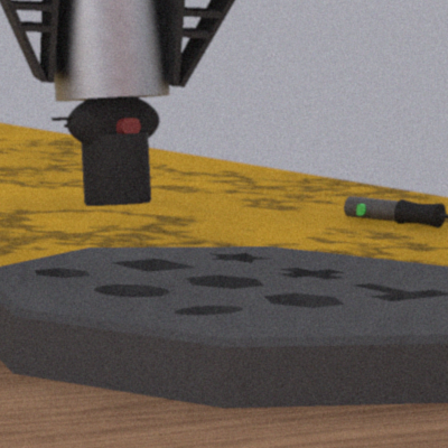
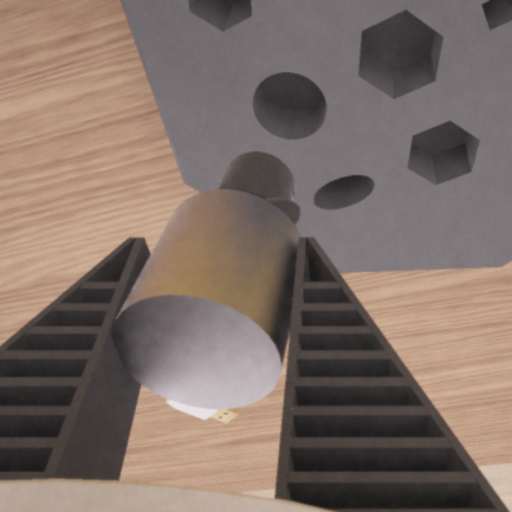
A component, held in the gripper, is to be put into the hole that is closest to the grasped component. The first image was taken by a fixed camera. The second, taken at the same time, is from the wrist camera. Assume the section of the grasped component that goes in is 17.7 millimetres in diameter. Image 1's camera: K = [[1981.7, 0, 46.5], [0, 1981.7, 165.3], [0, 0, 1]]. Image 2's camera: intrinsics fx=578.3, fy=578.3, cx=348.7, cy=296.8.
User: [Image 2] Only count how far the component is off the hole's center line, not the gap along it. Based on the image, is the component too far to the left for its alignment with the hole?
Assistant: Yes
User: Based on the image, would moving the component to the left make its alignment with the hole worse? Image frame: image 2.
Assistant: Yes
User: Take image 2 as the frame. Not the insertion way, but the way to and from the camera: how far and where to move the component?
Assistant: 7.6 mm closer to the camera
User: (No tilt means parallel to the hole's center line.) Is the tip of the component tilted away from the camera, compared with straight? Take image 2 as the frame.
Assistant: Yes
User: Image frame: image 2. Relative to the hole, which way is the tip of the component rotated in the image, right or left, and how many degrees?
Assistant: Right, 5 degrees
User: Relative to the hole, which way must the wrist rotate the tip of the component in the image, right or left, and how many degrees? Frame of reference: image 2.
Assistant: Left, 5 degrees
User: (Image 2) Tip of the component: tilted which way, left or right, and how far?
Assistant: 5° to the right
